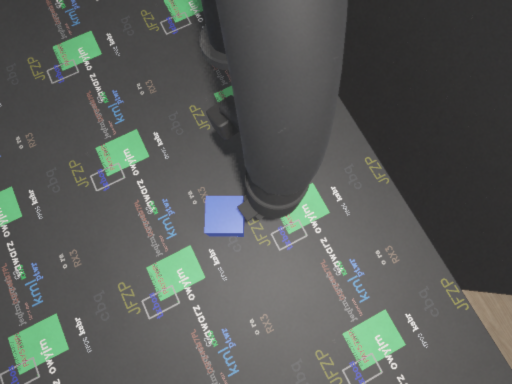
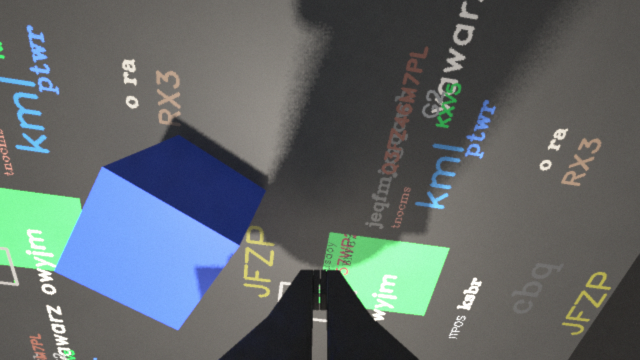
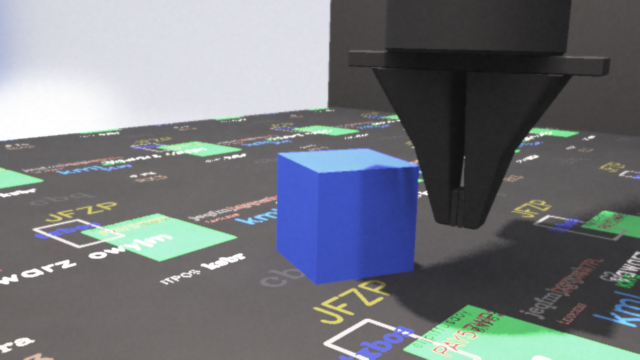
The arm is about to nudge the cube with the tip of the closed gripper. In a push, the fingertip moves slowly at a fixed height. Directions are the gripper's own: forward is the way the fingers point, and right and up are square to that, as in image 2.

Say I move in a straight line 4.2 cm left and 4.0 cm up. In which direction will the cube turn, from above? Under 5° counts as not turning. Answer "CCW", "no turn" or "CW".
CCW

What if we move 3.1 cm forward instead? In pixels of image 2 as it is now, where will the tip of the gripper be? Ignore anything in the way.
(320, 236)

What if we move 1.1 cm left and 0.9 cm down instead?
(294, 293)

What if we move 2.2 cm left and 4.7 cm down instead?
(274, 355)

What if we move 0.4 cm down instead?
(319, 283)

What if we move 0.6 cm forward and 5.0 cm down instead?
(319, 347)
